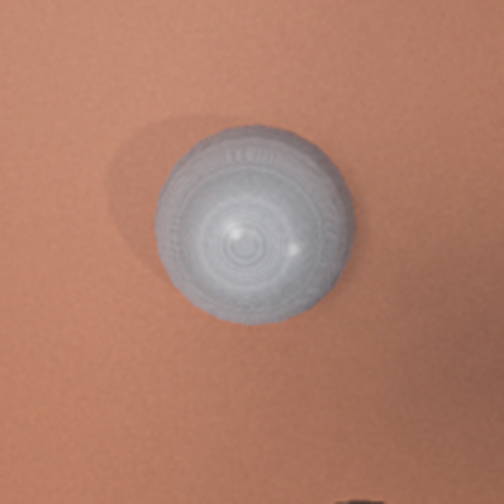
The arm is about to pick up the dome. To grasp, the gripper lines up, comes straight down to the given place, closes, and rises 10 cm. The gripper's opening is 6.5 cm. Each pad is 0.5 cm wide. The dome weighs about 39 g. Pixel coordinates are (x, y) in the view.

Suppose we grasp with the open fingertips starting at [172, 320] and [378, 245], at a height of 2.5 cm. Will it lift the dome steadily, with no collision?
No.
